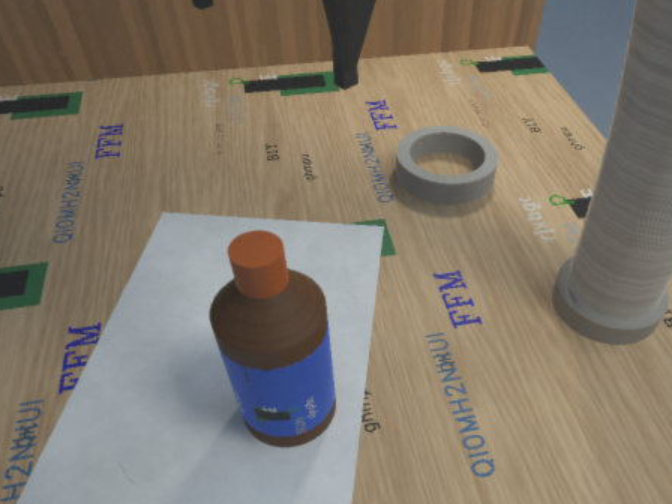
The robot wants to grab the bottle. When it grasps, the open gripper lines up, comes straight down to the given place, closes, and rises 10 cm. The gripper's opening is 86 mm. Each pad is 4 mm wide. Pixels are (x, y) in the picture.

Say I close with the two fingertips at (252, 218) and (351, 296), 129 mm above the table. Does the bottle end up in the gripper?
No
